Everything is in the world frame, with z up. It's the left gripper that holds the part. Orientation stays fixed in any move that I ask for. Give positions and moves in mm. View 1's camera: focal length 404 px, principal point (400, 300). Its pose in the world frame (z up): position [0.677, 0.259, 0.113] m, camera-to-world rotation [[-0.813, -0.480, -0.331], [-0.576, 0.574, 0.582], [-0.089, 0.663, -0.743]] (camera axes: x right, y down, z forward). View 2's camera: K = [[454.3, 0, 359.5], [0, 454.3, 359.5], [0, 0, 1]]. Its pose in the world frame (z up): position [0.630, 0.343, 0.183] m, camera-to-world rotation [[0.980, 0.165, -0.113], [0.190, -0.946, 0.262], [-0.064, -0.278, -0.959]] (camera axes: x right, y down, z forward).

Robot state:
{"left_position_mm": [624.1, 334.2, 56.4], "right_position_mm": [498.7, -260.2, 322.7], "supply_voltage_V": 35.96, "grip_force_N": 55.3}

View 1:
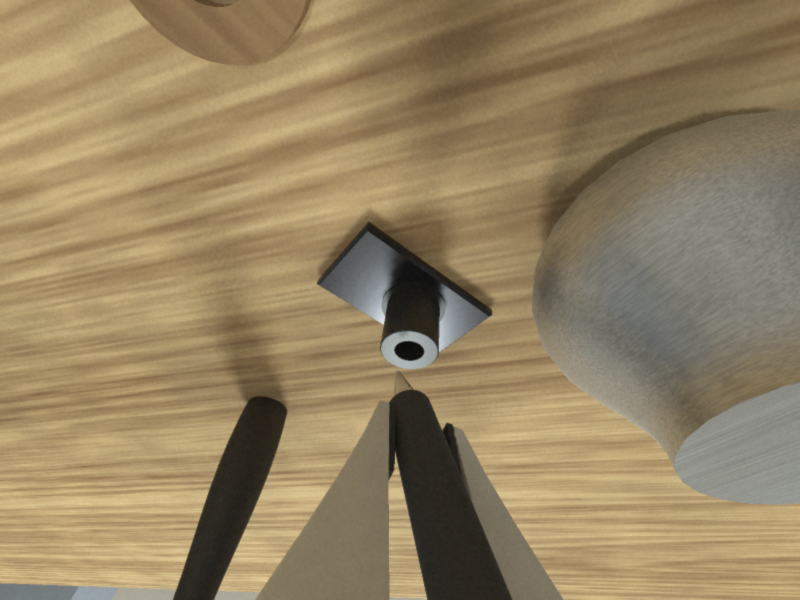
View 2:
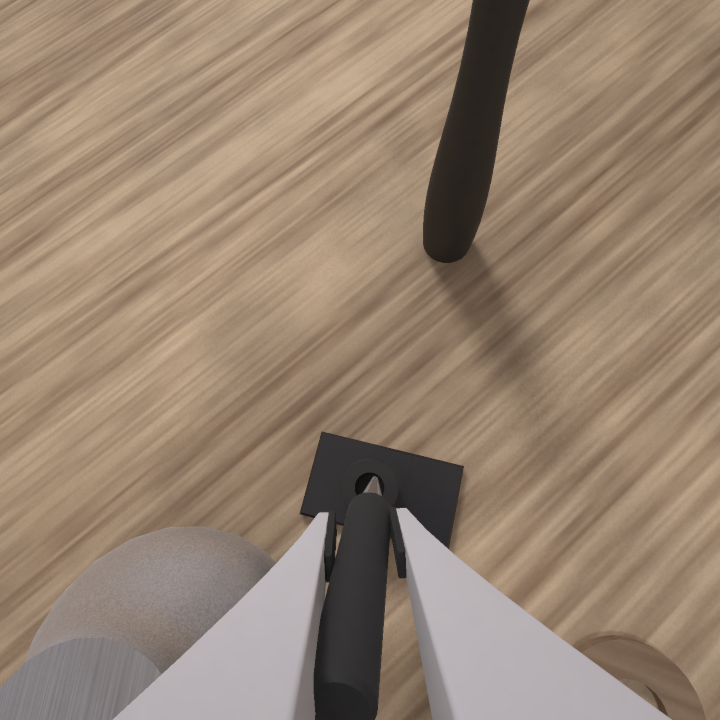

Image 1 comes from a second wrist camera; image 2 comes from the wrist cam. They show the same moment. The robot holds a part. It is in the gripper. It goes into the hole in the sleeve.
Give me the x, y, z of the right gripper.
[498.7, -260.2, 322.7]
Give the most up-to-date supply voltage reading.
35.96 V
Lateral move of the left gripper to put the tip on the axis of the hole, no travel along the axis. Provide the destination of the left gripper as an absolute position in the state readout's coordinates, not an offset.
[622.5, 331.2, 56.4]
